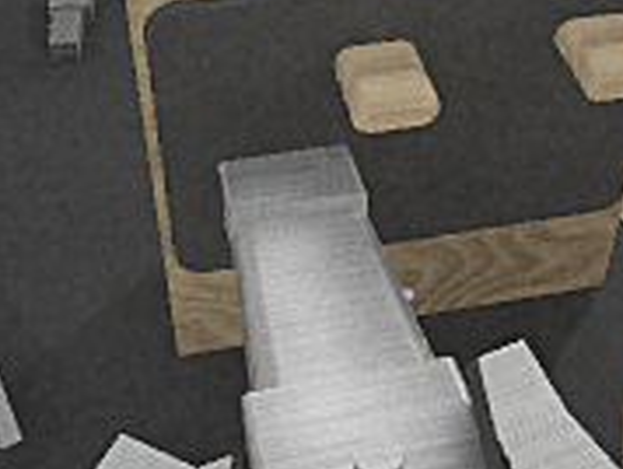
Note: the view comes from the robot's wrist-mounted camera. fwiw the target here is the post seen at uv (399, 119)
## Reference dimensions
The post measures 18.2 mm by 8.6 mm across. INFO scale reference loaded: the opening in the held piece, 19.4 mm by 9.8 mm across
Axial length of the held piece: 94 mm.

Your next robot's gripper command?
Tilt the held piece's back end 2 degrees to the left and 10 degrees further from the camera, pivoting on its leading end. Move the held piece 26.2 mm to the right and 6.8 mm nearer to the camera. Then push it straight on.
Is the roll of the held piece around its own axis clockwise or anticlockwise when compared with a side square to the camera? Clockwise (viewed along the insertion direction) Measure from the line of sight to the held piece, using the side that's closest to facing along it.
Clockwise
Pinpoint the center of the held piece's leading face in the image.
(286, 186)
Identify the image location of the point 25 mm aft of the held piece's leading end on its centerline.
(308, 259)
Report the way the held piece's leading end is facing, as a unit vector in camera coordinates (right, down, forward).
[-0.20, -0.50, 0.84]
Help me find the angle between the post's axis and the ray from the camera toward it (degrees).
44
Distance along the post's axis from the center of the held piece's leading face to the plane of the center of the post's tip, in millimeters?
1.7 mm
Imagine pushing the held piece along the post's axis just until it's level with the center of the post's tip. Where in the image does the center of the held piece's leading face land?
(284, 180)
